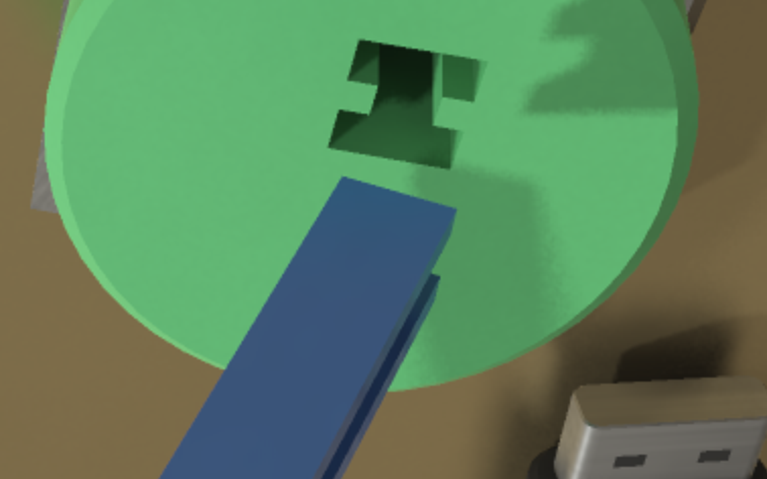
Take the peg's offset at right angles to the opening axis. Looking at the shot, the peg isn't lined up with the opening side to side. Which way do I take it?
Right
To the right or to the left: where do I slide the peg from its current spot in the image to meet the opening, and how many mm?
To the right, 1 mm
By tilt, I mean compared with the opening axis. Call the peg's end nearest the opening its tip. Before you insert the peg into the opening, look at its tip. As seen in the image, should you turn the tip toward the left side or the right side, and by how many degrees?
The left side, 18 degrees
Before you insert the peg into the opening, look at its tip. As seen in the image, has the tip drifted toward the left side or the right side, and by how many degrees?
The right side, 18 degrees
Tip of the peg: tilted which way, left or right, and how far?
18° to the right
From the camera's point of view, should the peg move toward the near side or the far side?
Toward the near side.
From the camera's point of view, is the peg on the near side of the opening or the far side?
The far side.
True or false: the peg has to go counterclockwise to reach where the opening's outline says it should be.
False.
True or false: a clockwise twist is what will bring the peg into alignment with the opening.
True
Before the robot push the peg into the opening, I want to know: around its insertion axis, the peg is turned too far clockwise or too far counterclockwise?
Too far counterclockwise
